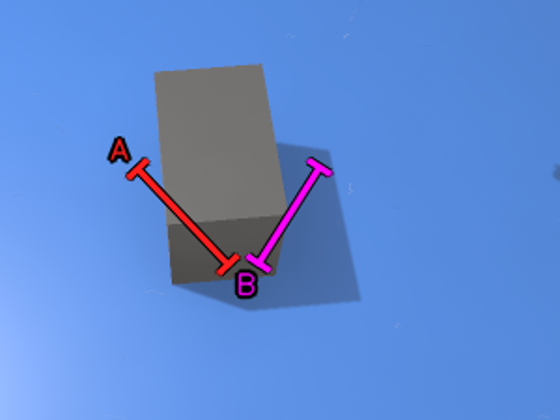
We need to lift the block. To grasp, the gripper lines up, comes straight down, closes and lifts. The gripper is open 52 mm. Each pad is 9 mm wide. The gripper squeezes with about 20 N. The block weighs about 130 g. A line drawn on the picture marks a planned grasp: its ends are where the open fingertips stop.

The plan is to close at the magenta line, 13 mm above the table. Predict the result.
A finger hits the block on the way in.
